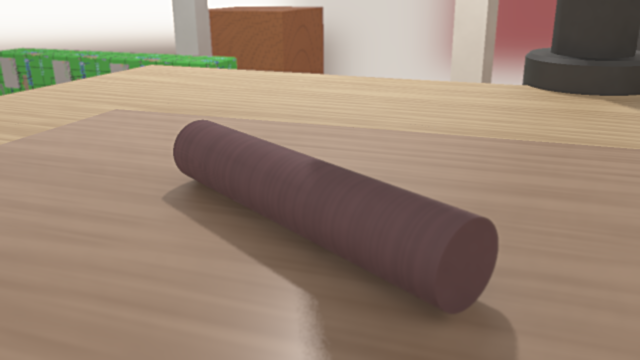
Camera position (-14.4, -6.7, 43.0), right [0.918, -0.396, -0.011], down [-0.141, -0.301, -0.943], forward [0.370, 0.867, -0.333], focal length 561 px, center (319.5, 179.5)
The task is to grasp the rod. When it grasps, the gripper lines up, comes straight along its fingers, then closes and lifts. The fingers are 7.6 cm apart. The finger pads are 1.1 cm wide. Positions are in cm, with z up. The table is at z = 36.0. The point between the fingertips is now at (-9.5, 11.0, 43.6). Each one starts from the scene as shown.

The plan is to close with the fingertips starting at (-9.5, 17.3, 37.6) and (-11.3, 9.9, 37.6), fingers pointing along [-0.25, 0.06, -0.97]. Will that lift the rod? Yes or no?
No

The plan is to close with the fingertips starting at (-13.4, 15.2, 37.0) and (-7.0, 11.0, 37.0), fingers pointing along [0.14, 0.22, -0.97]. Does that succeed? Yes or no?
No

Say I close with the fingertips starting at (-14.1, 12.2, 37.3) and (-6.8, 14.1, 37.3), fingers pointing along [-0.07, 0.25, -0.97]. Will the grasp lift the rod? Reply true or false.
true

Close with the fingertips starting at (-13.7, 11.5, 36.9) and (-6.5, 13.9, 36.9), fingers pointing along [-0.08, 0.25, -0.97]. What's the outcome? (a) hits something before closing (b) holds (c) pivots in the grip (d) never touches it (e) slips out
b

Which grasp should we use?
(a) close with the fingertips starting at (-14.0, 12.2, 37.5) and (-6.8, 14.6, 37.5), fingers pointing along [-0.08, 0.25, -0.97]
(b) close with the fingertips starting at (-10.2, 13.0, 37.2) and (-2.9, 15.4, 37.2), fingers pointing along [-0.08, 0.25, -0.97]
(a)
